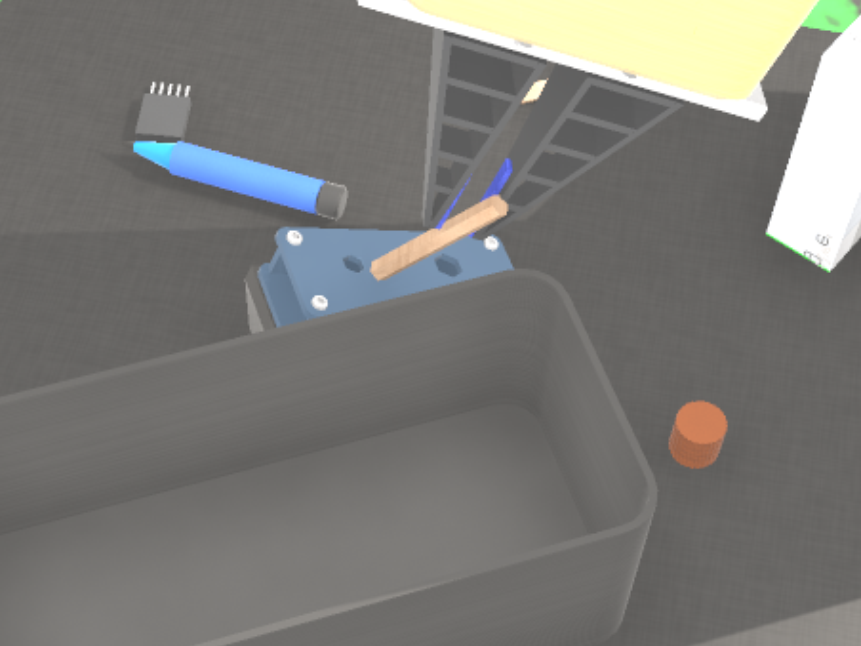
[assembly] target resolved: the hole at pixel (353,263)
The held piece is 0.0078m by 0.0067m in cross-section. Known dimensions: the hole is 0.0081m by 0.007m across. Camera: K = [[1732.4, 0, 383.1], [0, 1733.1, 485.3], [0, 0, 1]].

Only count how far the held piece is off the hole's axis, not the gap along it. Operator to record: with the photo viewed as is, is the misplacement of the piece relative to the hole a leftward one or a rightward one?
Rightward

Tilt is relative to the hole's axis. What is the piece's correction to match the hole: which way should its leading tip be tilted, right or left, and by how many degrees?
Right, 23.8 degrees

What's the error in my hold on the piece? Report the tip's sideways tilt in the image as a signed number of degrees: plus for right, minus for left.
-23.8°

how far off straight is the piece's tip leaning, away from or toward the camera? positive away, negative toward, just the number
+4.8°

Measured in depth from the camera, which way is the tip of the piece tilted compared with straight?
Away from the camera

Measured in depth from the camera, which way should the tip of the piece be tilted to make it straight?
Toward the camera

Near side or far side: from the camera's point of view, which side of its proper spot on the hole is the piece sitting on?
Near side
